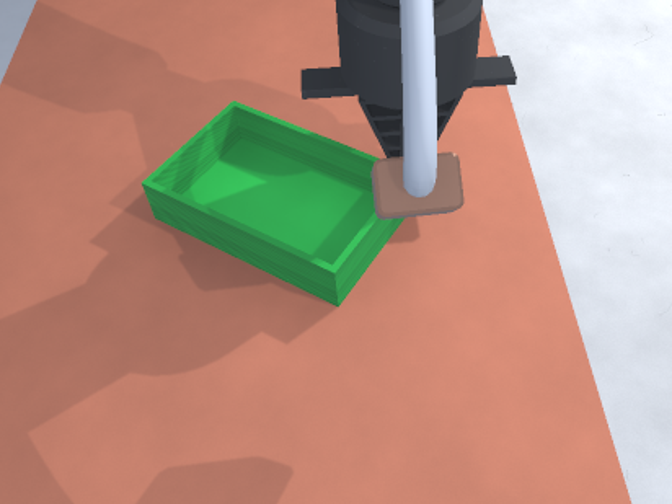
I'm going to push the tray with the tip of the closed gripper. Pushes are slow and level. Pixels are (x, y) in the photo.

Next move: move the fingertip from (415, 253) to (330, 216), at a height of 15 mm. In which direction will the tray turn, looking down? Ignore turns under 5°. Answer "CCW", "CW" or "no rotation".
no rotation
